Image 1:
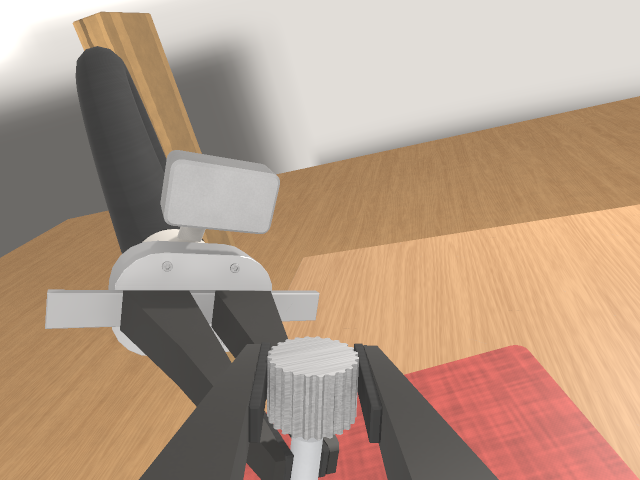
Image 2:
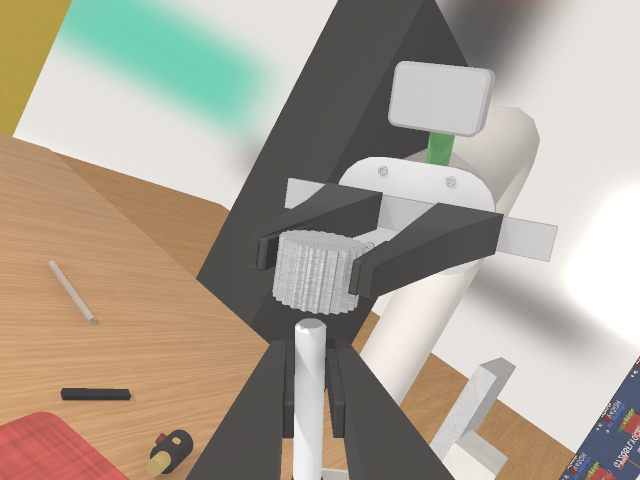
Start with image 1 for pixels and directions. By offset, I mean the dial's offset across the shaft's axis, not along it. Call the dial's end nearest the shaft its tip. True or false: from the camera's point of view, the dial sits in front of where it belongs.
True
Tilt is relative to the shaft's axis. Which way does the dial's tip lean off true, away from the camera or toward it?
Away
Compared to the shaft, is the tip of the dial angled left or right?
Right.
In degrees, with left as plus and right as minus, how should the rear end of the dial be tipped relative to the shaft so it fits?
-4.8°
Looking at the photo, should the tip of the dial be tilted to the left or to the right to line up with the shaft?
To the left.
